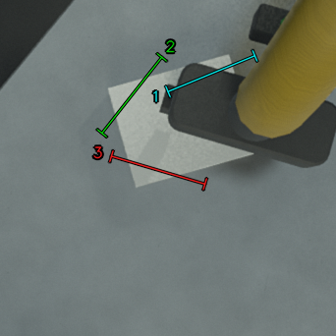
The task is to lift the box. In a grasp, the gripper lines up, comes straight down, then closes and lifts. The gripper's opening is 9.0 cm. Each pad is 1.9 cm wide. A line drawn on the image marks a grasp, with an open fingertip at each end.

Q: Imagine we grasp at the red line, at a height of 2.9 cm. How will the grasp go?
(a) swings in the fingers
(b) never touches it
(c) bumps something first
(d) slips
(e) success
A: d
